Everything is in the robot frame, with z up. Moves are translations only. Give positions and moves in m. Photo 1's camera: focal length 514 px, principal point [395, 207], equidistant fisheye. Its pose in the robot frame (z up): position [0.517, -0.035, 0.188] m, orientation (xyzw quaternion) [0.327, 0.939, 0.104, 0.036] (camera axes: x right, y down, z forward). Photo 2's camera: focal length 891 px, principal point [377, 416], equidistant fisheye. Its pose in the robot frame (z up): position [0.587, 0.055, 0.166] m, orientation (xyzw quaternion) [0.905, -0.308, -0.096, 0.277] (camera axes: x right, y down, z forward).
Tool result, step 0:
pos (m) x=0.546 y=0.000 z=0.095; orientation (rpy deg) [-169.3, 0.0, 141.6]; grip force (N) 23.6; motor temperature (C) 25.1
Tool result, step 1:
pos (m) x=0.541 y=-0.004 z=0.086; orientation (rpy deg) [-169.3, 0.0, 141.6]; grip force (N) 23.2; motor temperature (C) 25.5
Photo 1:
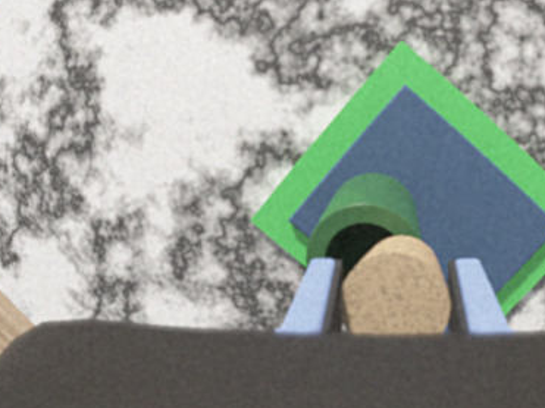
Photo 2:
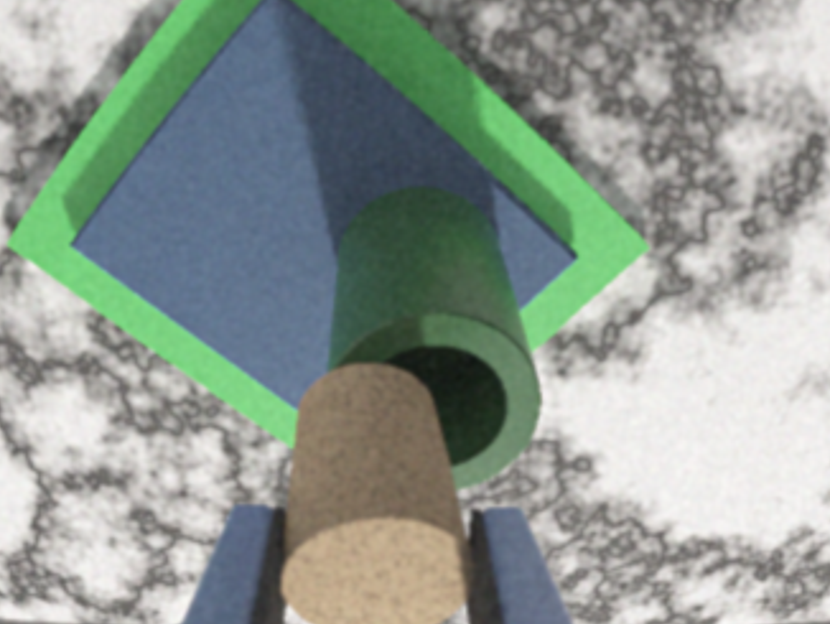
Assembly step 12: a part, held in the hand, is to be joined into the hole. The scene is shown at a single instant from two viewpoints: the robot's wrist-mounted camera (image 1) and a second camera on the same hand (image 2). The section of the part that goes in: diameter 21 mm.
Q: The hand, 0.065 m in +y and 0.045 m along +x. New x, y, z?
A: x=0.586 y=0.061 z=0.086
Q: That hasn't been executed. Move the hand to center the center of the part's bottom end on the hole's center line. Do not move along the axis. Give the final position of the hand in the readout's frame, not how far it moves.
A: x=0.548 y=-0.011 z=0.086
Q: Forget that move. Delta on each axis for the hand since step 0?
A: x=-0.005 y=-0.004 z=-0.009
